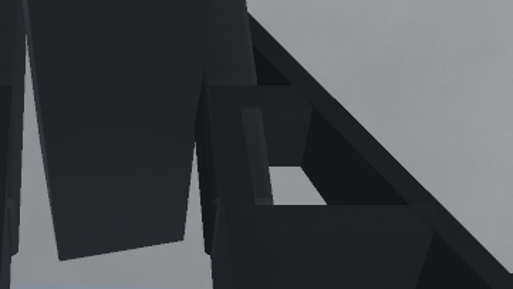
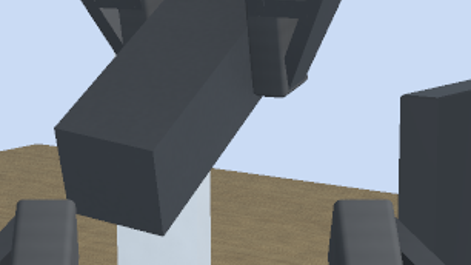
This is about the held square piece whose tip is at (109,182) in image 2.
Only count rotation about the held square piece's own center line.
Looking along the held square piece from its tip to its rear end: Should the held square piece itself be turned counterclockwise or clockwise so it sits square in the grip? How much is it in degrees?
9° counterclockwise
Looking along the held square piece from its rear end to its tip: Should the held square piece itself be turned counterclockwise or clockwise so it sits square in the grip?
Clockwise
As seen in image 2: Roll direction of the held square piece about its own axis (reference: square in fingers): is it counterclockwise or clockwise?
Clockwise
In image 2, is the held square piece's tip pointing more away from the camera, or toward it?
Toward
